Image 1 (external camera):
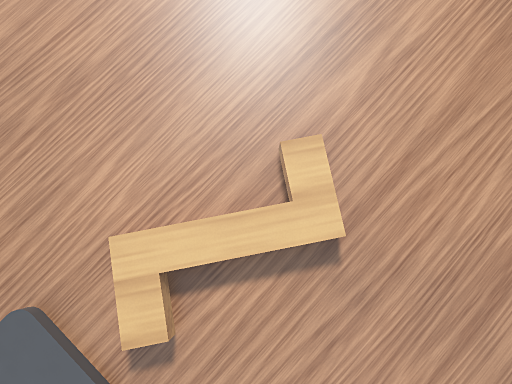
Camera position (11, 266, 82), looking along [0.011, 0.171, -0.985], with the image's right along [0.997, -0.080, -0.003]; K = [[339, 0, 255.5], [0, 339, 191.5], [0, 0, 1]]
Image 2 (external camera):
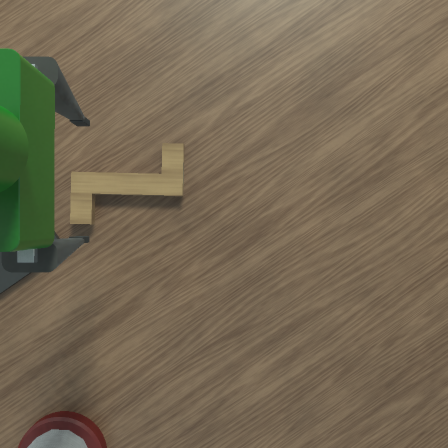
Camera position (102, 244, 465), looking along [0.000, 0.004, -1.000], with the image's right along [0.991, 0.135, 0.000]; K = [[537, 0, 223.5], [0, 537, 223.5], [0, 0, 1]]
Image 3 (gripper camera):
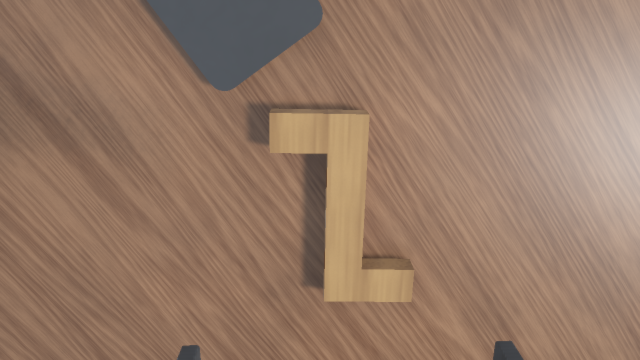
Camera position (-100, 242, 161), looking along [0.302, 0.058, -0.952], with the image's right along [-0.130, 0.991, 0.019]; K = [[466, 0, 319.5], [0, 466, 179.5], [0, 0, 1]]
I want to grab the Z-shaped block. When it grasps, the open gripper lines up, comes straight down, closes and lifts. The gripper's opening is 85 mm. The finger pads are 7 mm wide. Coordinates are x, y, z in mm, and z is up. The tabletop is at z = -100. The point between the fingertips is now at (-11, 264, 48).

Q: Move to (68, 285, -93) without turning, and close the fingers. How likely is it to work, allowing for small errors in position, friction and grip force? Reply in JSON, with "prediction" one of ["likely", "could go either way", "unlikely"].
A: {"prediction": "unlikely"}

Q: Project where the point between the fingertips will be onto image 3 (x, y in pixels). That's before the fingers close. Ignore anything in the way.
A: (345, 314)

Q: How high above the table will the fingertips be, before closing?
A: 7 mm

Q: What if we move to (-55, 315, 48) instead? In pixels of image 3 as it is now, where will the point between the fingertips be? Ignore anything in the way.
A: (559, 241)
